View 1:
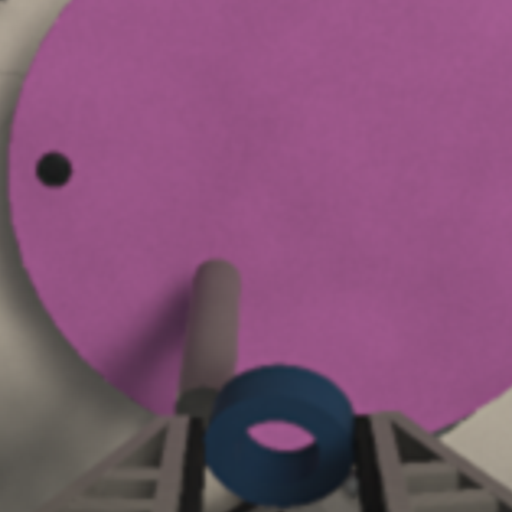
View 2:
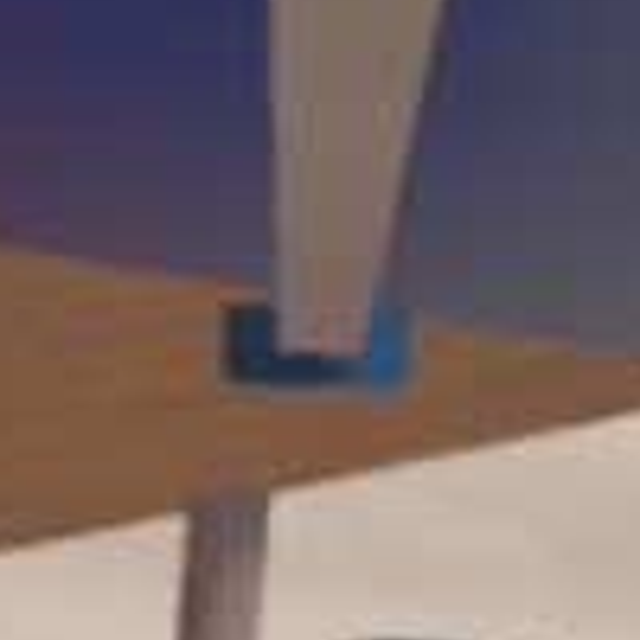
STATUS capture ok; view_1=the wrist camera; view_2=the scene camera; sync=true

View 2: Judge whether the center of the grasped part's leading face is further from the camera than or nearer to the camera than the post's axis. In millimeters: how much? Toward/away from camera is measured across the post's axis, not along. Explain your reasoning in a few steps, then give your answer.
View 2: leading end at x=314, y=381, post at x=230, y=492
View 1: leading end at x=283, y=419, post at x=204, y=411
Let g be the gap along the axis, d the offset away from view 2's camera, and s the offset to the right in view 2
s ≈ 6.6 mm
In view 2 it looks 10.5 mm out along the axis: 0.98 g + 0.18 d = 10.5
In view 1 it looks 9.0 mm across the axis (right is positive): -0.99 d - 0.1 s = 9.0
Solving: g = 12.5 mm, d = -9.8 mm
=> 9.8 mm nearer

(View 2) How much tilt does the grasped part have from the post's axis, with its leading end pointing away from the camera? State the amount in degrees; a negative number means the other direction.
-6

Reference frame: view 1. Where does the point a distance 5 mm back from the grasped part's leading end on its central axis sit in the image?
x=279, y=444

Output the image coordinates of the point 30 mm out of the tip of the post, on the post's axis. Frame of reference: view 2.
x=259, y=166

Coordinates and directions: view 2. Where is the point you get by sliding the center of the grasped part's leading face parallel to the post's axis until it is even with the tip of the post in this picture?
x=302, y=518

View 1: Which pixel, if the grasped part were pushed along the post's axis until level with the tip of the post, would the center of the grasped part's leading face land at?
x=282, y=368

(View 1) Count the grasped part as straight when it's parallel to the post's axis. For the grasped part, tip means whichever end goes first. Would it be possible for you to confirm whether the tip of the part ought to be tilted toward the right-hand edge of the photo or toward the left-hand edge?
It ought to be tilted toward the left-hand edge.

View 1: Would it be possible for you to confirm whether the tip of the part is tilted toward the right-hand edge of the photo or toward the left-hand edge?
It is tilted toward the right-hand edge.

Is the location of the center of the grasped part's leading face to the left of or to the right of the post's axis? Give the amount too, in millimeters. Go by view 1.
9.5 mm right
